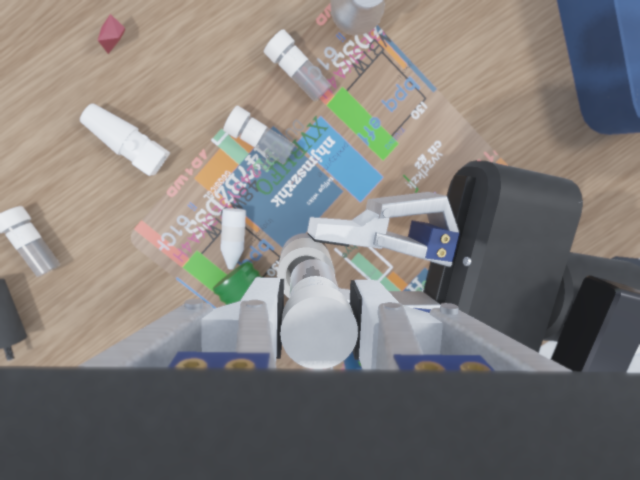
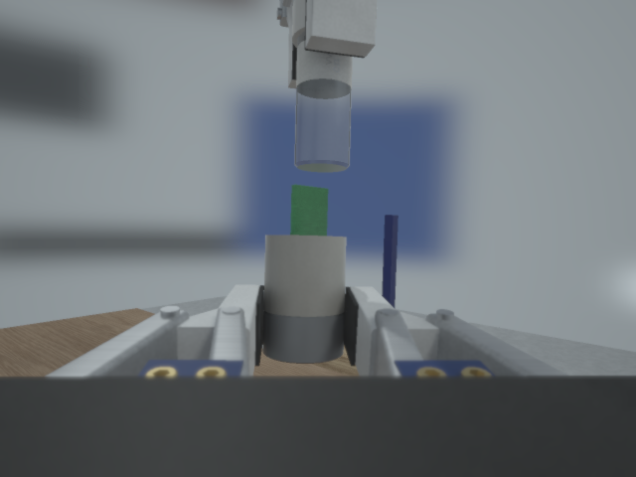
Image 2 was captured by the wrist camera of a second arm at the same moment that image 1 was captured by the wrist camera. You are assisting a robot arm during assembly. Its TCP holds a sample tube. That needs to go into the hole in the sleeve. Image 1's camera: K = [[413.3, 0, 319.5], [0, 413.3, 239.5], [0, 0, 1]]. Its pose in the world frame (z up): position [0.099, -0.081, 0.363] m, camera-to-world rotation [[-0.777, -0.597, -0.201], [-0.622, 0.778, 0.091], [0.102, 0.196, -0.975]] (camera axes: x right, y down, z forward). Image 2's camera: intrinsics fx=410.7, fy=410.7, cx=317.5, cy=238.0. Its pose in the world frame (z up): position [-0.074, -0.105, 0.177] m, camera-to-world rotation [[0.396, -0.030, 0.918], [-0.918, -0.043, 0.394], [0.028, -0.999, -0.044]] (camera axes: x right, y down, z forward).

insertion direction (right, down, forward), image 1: [-0.05, -0.19, 0.98]
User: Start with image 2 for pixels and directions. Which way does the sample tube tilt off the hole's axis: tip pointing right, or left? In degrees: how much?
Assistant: 0 deg
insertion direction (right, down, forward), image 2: [-0.02, 1.00, -0.01]
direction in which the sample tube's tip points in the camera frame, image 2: [-0.03, 1.00, -0.01]
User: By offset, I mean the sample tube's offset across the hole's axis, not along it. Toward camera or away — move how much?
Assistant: 1 mm away from the camera.
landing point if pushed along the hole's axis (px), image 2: (320, 236)
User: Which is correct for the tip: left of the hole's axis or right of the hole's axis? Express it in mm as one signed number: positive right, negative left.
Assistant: 5
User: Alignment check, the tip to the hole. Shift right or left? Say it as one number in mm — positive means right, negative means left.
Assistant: -5
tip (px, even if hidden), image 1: (312, 280)
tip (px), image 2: (321, 168)
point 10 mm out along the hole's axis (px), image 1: (306, 281)
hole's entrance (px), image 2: (306, 236)
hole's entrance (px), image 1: (306, 275)
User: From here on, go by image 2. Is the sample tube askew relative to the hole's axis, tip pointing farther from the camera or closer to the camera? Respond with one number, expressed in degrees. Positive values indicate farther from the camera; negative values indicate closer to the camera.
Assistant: 0
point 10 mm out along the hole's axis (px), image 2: (306, 207)
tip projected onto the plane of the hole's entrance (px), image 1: (311, 266)
